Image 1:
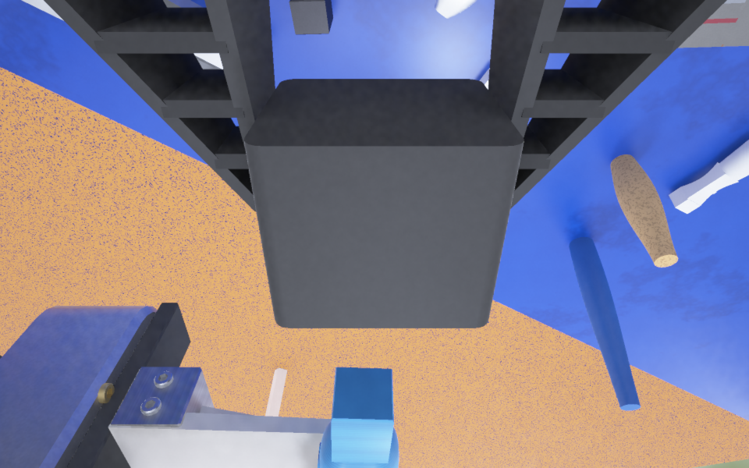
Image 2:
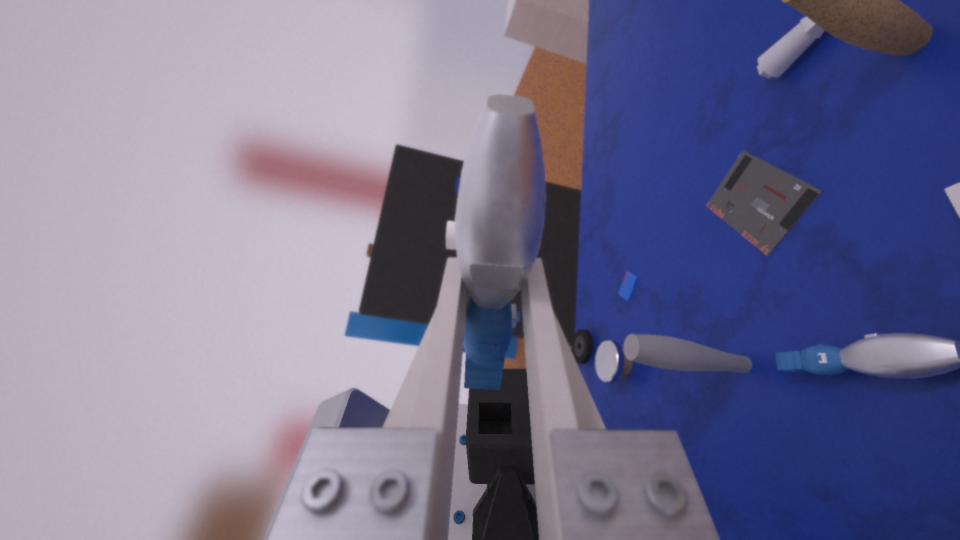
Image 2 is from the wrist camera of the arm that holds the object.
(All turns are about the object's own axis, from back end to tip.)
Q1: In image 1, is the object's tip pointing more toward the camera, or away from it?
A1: toward
